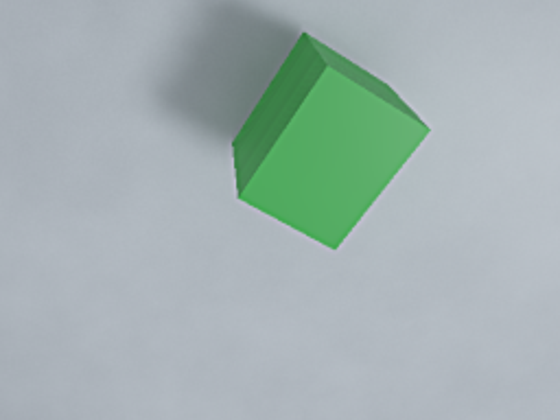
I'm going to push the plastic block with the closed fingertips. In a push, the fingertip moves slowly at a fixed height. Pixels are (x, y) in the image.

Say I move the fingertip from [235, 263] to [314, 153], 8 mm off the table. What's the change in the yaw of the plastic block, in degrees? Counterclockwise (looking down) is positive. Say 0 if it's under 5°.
28
